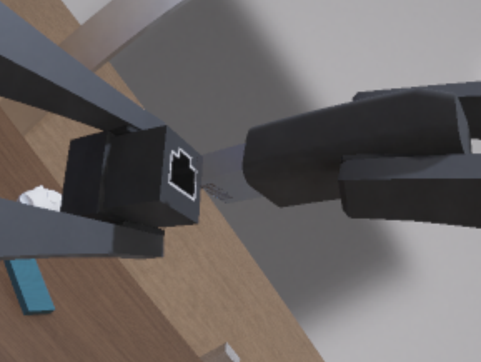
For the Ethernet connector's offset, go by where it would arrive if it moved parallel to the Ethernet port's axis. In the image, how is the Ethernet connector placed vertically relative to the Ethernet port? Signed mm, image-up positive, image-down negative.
-2 mm
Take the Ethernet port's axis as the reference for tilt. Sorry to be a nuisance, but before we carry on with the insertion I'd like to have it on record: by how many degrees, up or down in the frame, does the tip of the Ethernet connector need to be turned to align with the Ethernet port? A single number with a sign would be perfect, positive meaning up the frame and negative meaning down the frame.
+5.2°
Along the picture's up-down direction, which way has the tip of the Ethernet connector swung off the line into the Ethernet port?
Downward
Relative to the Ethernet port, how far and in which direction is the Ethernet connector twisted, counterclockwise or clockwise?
It's twisted 7.1° clockwise.
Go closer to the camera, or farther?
Farther.
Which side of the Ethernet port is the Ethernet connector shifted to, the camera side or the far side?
The camera side, 5 mm.
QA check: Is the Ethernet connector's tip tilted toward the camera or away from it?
The tip is tilted 15.2° away from the camera.
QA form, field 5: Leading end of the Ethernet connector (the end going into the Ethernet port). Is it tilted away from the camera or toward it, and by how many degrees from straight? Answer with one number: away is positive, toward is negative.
15.2°
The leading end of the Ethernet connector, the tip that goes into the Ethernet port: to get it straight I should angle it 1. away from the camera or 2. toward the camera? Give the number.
2
